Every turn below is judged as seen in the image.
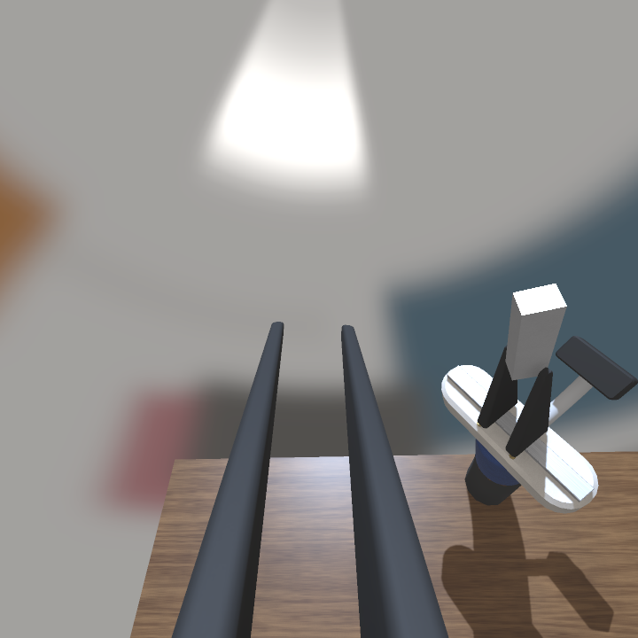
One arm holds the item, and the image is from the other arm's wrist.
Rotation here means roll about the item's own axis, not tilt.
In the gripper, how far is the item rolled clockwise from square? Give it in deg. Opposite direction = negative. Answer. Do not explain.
31
